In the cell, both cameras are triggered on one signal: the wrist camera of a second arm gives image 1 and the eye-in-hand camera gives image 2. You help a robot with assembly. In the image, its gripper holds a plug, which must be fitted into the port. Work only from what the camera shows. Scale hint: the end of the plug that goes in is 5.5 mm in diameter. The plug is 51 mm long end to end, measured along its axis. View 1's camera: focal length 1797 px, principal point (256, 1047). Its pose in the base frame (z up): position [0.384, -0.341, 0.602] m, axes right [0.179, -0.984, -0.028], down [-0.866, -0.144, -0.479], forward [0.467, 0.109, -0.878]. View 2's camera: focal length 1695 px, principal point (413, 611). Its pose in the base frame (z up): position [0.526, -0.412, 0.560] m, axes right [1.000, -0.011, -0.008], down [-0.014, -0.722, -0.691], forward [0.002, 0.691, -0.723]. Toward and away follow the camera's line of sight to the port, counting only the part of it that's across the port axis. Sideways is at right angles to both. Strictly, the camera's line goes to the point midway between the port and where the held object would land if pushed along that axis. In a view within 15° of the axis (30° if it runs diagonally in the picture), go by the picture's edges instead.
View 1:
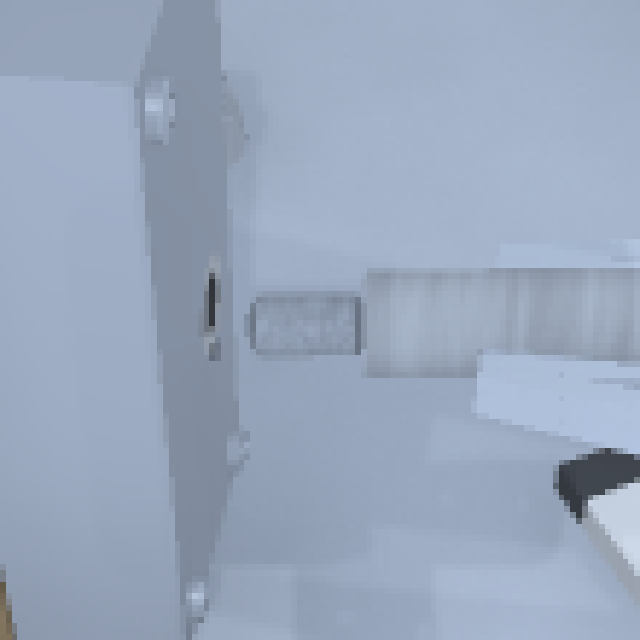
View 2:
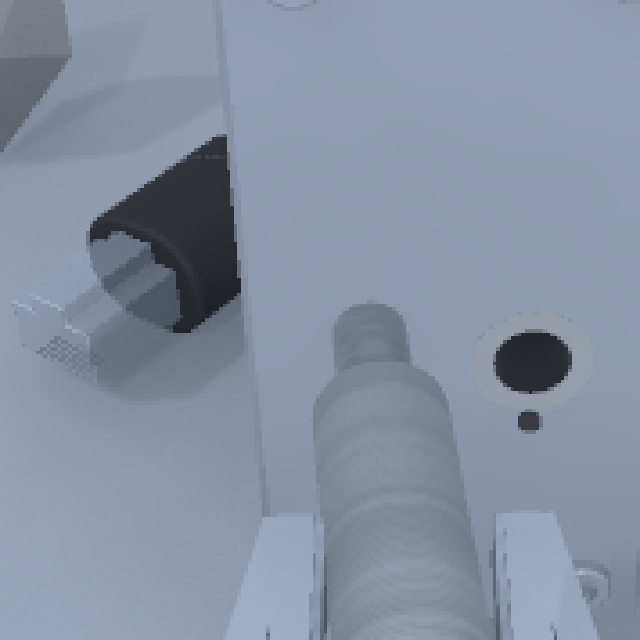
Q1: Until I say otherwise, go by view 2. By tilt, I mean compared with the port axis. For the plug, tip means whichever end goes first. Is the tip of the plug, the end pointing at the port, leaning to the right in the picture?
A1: No

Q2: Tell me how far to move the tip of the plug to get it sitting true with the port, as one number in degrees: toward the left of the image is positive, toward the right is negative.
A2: -5.1°

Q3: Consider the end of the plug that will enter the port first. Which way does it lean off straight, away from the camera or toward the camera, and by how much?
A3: Away from the camera, 3.2°

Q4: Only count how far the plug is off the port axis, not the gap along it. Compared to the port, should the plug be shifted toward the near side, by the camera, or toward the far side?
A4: Toward the far side, 9.2 mm.

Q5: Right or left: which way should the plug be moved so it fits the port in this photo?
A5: right
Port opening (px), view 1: (211, 304)
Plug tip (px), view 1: (250, 325)
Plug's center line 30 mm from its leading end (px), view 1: (568, 323)
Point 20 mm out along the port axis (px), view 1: (403, 323)
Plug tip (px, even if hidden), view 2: (368, 328)
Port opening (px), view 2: (532, 362)
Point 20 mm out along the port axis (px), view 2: (549, 536)
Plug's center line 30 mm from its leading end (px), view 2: (406, 605)
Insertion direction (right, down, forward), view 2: [-0.01, -0.72, 0.69]
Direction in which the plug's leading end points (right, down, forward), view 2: [-0.10, -0.68, 0.73]
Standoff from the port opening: 6.8 mm
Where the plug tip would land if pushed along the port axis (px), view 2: (369, 274)
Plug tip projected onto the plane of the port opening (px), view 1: (181, 318)
